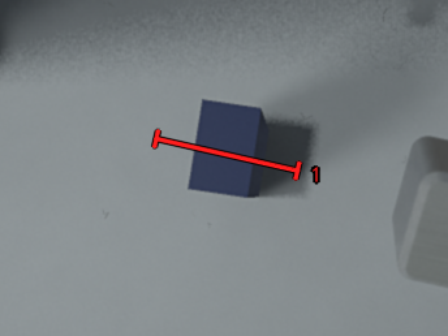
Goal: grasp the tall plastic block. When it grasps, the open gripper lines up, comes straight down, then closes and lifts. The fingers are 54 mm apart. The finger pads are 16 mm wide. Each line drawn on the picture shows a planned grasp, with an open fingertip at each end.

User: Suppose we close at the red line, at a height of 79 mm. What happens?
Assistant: It's held firmly, and lifts cleanly.
